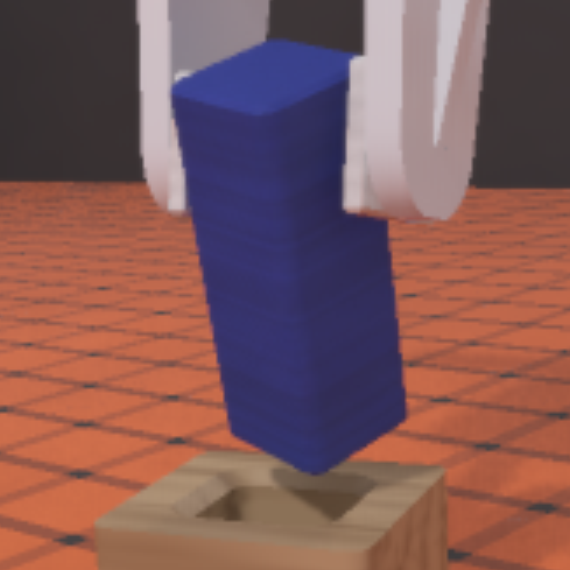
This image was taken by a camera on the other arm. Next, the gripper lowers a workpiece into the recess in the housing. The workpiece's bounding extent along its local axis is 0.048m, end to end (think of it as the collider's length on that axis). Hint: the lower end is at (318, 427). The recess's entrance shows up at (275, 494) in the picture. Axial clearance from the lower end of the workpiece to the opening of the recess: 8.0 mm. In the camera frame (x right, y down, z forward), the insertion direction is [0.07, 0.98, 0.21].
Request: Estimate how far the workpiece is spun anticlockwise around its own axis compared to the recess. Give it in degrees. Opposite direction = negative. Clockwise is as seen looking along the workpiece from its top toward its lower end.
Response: -27
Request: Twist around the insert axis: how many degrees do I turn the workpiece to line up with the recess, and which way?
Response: 27°, counterclockwise
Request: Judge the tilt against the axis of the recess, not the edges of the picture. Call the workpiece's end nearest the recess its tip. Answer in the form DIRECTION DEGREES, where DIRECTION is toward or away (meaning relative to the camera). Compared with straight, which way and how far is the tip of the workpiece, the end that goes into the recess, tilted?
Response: away 18
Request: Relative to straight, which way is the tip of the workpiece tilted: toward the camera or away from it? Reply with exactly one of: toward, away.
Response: away
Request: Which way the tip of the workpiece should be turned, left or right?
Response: It should be turned to the left.
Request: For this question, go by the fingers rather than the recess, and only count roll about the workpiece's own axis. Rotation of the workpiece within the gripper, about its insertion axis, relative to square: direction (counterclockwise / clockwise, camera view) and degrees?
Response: clockwise, 19°
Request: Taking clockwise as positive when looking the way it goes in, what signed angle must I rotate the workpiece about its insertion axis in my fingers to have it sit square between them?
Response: -19°
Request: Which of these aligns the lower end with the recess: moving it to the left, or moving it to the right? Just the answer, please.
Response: left
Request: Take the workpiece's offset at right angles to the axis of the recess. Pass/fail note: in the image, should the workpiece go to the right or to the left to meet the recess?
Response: To the left
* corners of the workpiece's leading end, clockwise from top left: (230, 434), (319, 381), (408, 419), (317, 478)
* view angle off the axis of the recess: 73 degrees
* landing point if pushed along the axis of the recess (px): (321, 487)
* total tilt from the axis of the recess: 19 degrees
